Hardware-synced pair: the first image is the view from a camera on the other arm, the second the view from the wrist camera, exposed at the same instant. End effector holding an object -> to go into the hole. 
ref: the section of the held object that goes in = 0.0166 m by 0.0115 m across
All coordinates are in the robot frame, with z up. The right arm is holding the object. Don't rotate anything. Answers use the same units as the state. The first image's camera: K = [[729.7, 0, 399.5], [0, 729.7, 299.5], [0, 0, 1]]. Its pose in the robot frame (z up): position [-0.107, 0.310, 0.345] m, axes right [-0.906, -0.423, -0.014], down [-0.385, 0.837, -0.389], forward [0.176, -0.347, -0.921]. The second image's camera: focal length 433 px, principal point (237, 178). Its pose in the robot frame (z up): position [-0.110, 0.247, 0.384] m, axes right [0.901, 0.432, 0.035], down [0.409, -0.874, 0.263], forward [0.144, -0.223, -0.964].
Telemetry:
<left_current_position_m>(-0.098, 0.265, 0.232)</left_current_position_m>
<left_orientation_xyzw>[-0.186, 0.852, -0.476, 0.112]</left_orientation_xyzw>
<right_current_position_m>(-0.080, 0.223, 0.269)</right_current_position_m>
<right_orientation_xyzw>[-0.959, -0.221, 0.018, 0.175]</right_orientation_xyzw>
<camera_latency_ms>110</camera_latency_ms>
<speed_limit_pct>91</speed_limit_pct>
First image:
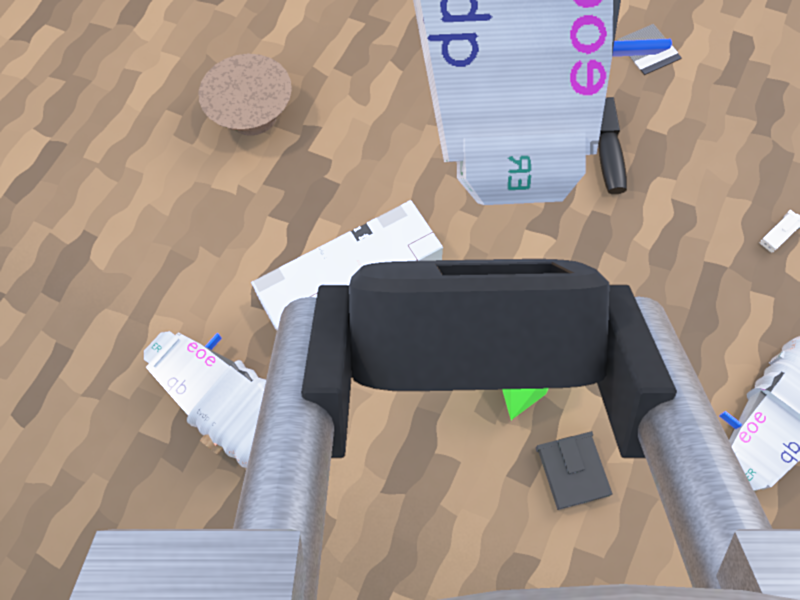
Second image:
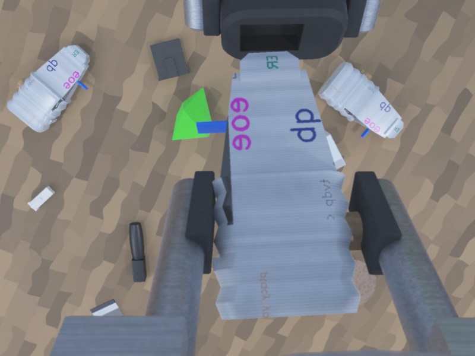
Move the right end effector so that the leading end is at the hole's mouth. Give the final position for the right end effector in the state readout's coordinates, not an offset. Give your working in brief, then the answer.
Now at (-0.080, 0.223, 0.269)
Move by (-0.001, 0.007, -0.009)
x: -0.080 - 0.001 = -0.081
y: 0.223 + 0.007 = 0.230
z: 0.269 - 0.009 = 0.260
Final answer: (-0.081, 0.230, 0.260)
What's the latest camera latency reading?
110 ms
